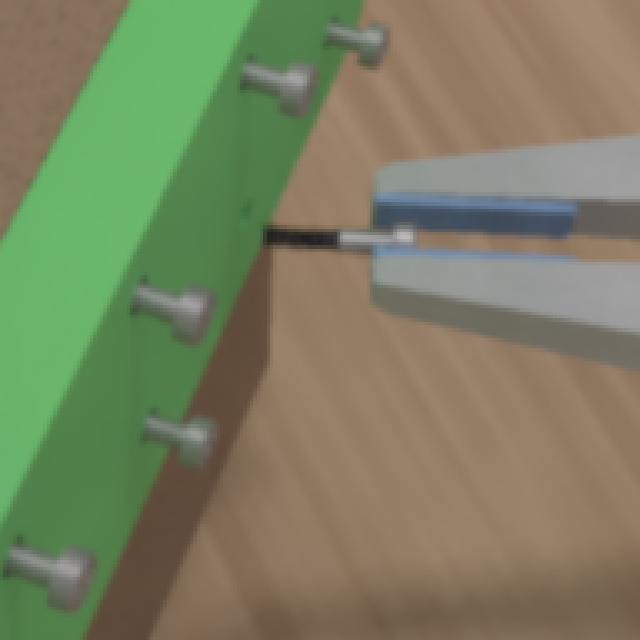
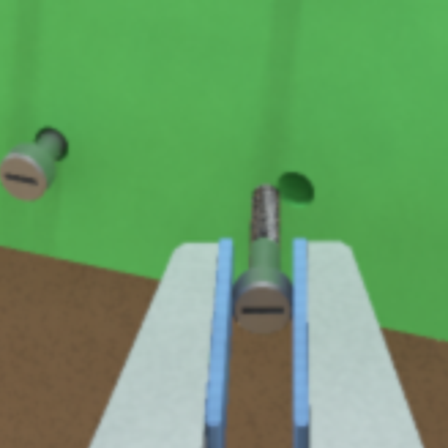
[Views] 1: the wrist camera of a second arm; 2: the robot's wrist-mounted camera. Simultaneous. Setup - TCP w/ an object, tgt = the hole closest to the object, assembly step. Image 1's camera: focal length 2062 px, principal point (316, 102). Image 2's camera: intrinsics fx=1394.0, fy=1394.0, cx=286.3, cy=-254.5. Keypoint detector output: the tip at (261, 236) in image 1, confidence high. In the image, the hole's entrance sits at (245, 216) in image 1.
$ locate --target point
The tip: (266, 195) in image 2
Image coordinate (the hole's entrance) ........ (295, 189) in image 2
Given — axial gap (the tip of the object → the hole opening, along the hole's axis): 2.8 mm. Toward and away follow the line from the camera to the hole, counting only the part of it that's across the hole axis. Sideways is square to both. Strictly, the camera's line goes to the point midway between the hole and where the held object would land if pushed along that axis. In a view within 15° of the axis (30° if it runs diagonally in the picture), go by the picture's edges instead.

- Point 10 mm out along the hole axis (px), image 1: (327, 243)
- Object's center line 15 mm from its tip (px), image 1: (393, 243)
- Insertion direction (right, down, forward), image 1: [-0.94, -0.30, 0.17]
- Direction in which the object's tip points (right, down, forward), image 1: [-1.00, -0.06, -0.02]
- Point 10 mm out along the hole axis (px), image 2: (263, 247)
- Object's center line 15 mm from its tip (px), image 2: (263, 293)
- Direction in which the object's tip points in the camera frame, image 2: [0.00, -0.29, 0.96]
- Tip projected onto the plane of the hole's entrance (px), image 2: (275, 180)
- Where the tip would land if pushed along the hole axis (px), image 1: (238, 228)

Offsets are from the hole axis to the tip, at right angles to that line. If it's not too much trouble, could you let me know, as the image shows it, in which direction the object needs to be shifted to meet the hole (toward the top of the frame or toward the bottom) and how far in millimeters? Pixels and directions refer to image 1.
Toward the top of the frame, 1.6 mm

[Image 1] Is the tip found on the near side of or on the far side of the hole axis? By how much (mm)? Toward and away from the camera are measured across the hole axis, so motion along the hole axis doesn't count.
Near side, 1.7 mm

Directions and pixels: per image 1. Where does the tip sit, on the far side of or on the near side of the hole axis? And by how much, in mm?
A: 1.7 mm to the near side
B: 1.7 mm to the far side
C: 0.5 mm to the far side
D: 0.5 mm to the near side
A

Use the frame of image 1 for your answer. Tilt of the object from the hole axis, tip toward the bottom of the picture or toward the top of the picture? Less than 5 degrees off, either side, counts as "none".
Down

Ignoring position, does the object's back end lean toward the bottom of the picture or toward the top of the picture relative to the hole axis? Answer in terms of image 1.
Up

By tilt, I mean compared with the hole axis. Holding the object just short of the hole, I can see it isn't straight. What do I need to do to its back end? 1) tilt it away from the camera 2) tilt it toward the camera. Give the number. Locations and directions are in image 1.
2

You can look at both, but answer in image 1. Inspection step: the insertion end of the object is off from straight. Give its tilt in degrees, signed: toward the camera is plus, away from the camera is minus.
10°

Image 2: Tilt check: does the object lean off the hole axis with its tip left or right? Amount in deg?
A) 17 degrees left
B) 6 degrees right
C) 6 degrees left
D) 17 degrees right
A
